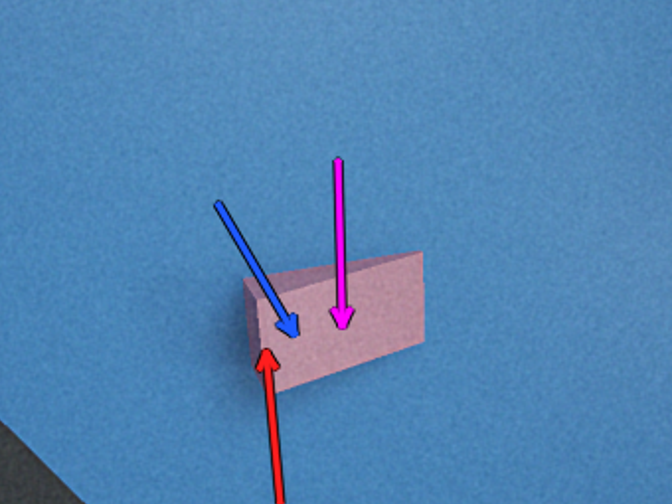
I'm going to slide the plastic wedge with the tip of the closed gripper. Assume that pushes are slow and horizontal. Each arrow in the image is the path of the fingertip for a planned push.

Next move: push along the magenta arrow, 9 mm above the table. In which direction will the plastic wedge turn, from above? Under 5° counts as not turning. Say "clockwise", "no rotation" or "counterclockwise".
clockwise
